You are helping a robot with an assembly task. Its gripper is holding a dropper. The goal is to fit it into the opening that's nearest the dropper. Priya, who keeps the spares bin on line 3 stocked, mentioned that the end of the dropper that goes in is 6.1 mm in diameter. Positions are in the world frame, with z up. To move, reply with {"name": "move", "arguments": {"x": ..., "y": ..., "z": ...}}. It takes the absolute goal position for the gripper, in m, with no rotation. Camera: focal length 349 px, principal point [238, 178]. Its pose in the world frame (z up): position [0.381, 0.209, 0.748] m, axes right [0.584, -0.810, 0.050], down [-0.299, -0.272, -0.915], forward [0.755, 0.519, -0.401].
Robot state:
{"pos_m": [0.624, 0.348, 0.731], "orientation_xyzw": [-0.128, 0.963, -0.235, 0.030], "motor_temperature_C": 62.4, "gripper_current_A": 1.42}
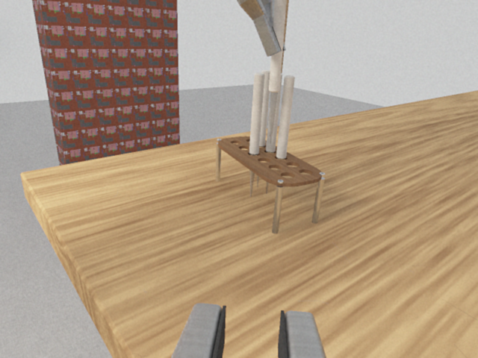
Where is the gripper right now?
[0.624, 0.348, 0.731]

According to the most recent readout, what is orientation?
[-0.128, 0.963, -0.235, 0.030]

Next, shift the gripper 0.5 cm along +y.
{"name": "move", "arguments": {"x": 0.624, "y": 0.353, "z": 0.731}}
